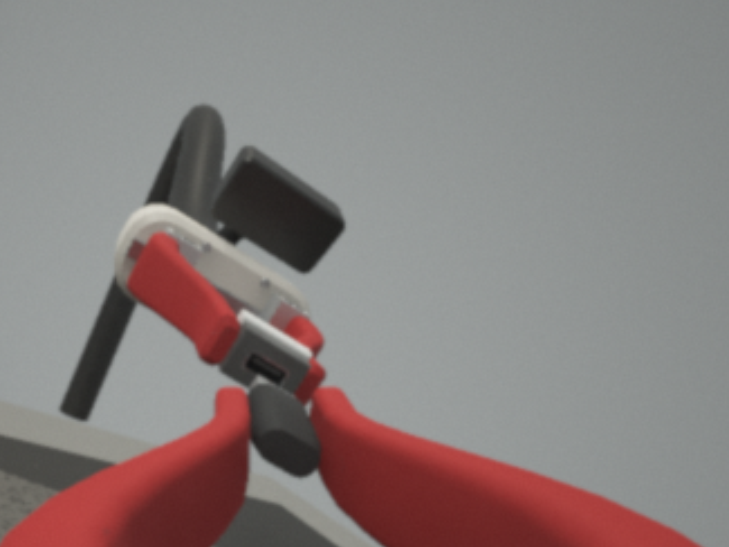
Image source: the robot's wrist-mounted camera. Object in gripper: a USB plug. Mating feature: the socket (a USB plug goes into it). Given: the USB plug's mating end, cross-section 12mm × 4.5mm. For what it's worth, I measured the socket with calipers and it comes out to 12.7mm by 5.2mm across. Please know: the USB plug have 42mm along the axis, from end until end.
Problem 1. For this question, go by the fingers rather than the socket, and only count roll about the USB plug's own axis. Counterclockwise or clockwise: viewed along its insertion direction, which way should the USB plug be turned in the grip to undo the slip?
It should be turned counterclockwise in the grip.
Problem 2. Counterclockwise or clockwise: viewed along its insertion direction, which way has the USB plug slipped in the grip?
It has slipped clockwise in the grip.
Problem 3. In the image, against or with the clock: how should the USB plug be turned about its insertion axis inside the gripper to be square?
against the clock
